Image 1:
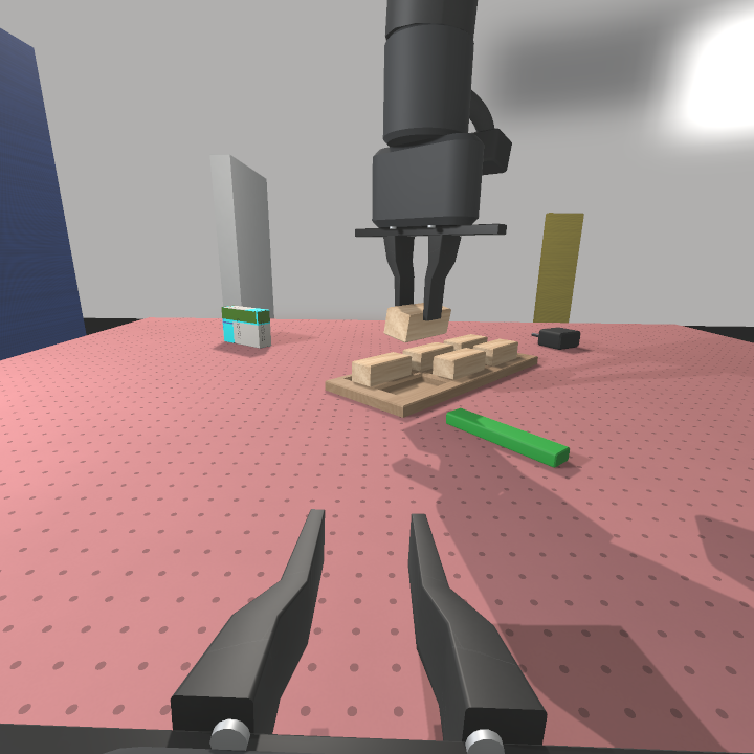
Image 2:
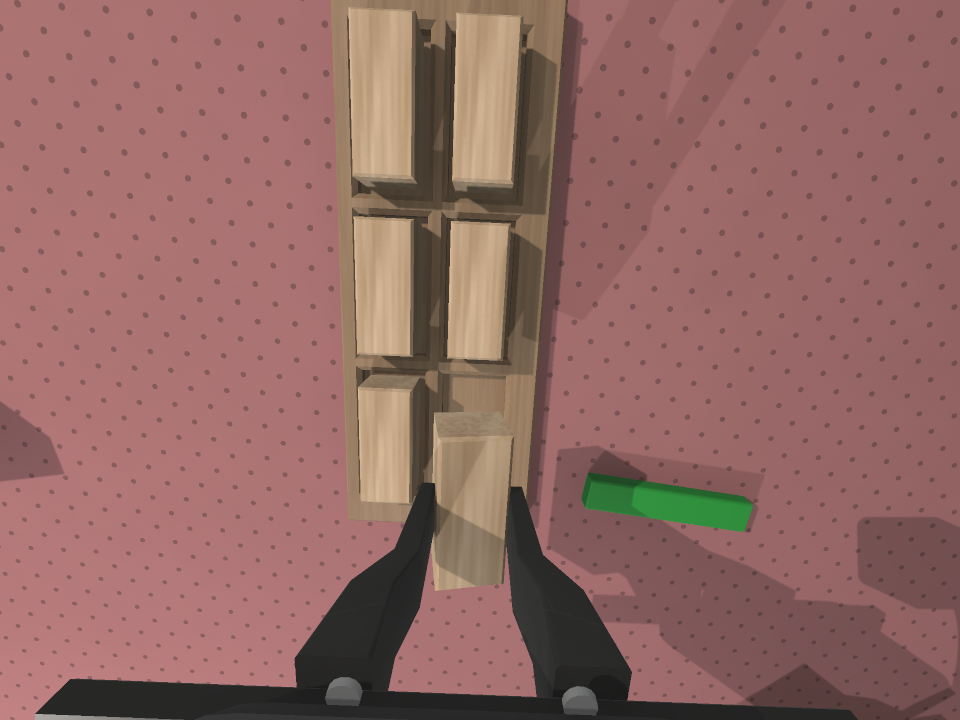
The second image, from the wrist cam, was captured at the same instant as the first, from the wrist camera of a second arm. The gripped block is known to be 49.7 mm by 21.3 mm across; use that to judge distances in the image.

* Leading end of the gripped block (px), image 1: (416, 334)
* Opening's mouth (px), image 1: (414, 384)
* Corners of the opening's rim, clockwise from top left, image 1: (377, 387), (422, 373), (449, 380), (404, 396)
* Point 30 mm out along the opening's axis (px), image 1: (415, 346)
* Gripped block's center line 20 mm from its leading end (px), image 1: (420, 308)
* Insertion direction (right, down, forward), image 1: [-0.01, 0.96, 0.28]
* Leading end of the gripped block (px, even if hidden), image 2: (464, 480)
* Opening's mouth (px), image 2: (471, 437)
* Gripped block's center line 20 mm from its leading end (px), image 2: (473, 516)
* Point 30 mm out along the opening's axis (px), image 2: (469, 471)
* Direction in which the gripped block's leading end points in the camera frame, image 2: [-0.18, -0.24, 0.96]
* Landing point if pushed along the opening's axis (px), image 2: (467, 433)
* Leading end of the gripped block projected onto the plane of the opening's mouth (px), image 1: (414, 383)

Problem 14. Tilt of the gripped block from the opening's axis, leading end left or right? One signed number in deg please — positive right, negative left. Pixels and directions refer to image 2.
-10.4

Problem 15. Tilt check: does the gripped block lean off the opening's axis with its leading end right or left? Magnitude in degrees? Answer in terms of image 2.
Left, 10.4°

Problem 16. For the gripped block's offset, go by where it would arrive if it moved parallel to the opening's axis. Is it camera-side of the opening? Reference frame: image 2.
Yes.

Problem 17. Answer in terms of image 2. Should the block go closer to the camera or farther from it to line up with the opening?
Farther

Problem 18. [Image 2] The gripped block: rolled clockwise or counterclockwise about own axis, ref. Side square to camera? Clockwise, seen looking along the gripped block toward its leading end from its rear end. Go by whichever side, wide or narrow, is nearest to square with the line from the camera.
Clockwise

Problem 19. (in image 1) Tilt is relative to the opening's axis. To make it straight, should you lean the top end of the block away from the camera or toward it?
away

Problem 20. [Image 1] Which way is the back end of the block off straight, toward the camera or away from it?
Toward the camera, by 7.0°.
